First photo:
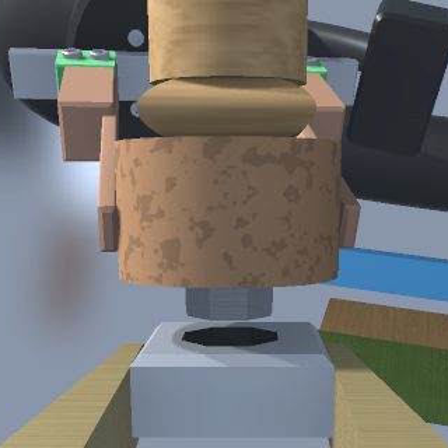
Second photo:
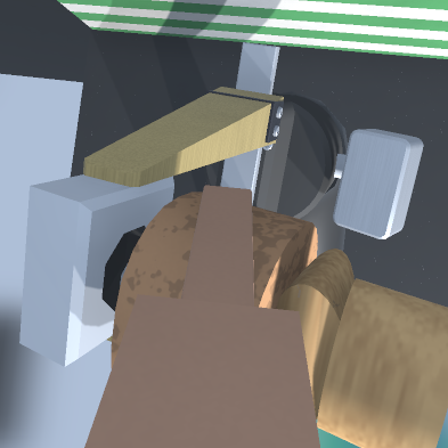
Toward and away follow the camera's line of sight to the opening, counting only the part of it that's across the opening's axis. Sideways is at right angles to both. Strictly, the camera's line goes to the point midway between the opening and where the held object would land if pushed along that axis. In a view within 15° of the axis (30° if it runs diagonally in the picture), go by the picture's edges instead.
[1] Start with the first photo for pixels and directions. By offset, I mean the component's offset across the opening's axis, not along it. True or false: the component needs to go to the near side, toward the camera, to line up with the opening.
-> True
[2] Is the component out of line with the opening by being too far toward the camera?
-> No
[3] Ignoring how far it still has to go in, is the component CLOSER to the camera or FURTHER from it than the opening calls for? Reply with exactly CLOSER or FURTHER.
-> FURTHER
